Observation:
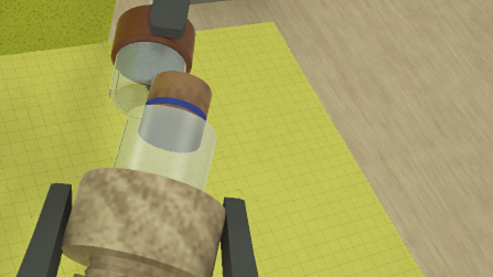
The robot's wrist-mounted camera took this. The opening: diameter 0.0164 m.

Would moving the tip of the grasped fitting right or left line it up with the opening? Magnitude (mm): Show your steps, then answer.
Tip at [182, 86], opening at [145, 101]
Gap along the axis ≈ 3.2 mm
Pushed straight in, it lands at [183, 75]
Its miss has a component of 34.7 px right
Scale that way ≈ 3.96 px/mm
Offset = 34.7 / 3.96 = 8.8 mm
Answer: left, 8.8 mm
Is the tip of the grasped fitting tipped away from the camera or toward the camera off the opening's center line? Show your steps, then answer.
If it were straight, the grasped fitting would be seen about 55° from end-on
It's seen about 62° from end-on
Its tail end leans 62 - 55 = 7° away from the camera, so its tip points toward the camera
Answer: toward
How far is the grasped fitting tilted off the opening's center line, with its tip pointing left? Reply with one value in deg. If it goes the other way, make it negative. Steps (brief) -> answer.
Tip at [182, 86]
30 mm back along its center line: [152, 203]
If it were straight, that would be at [168, 200]
The difference has a component of 15.2 px left
At about 4.54 px/mm, that's 15.2 / 4.54 = 3.3 mm
Its tail end leans asin(3.3 / 30) = 6° that way, so its tip points right
Answer: -6
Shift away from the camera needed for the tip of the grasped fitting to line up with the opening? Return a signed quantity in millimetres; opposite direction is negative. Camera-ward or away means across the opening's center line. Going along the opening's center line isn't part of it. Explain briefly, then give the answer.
Tip at [182, 86], opening at [145, 101]
Gap along the axis ≈ 3.2 mm
Pushed straight in, it lands at [183, 75]
Its miss has a component of 31.3 px toward the camera
Scale that way ≈ 2.24 px/mm
Offset = 31.3 / 2.24 = 14.0 mm
Answer: 14.0
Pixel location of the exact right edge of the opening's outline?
[175, 106]
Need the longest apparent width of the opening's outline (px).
62 px
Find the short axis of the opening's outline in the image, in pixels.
34 px
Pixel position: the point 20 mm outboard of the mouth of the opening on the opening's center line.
[134, 169]
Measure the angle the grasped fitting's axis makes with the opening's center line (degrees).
9°
